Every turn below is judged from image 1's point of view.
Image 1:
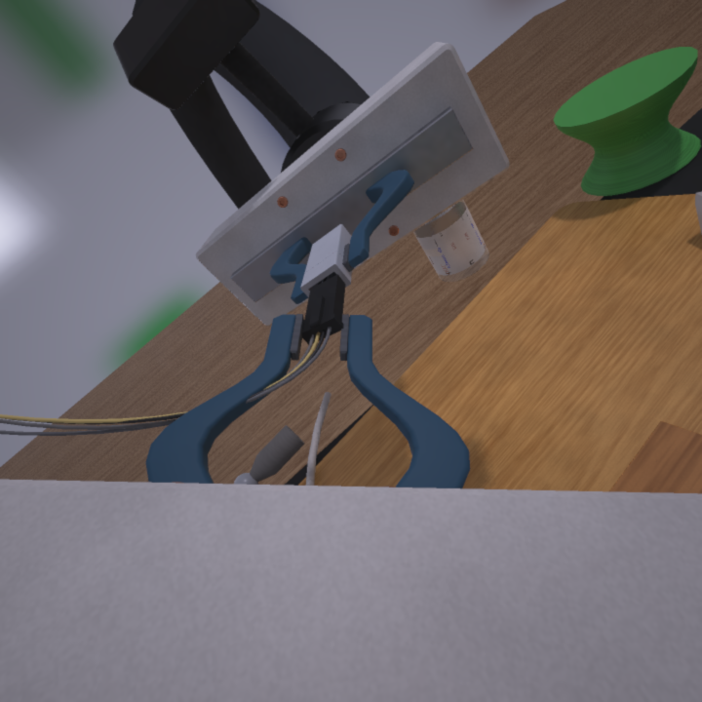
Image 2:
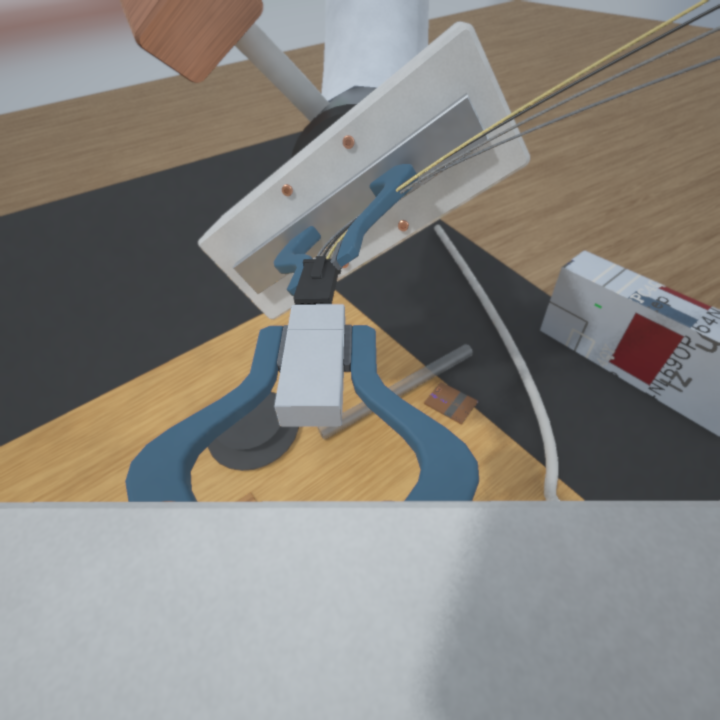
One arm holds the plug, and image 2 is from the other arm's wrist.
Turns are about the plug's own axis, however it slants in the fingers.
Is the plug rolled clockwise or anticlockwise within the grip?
Anticlockwise
